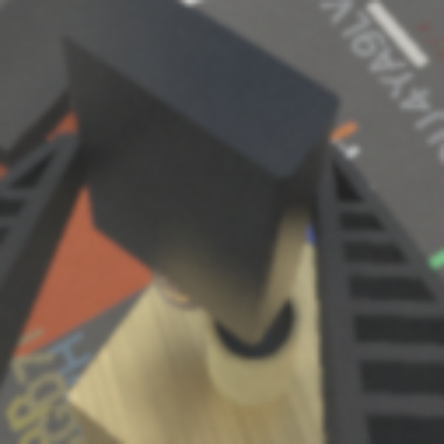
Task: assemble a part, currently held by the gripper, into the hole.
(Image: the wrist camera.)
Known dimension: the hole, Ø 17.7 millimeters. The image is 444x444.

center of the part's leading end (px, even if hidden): (191, 270)
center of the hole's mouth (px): (254, 316)
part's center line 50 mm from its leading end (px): (194, 160)
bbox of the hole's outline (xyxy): [213, 275, 294, 360]
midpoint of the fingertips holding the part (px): (198, 162)
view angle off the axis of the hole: 20.3 degrees
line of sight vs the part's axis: 20.6 degrees
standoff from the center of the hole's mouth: 7.7 mm
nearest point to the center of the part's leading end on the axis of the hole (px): (254, 302)
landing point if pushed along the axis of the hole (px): (192, 285)
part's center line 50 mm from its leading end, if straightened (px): (182, 150)
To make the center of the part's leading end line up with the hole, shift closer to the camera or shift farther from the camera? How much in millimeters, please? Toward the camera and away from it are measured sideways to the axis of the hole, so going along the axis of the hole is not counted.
closer, 7.5 mm
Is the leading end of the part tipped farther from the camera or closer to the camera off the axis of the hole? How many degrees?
farther, 2.2 degrees
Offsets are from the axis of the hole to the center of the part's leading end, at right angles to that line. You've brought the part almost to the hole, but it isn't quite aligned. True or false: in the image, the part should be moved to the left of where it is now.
False
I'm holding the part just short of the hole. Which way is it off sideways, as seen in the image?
Left.
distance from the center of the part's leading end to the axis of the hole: 15.2 mm
